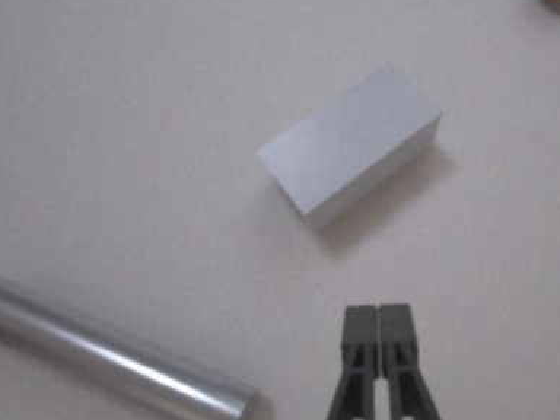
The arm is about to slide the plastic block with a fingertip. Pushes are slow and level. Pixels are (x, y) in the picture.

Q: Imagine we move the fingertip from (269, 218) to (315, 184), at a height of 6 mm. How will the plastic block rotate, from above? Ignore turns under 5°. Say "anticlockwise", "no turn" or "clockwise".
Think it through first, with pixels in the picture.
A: In the picture, it goes mostly right.
The center of mass is at (352, 146). Projected to the push's height, it's at (353, 154).
The push's line passes through the center of mass.
Pushing right, through the center of mass, slides it with almost no turn.
Answer: no turn
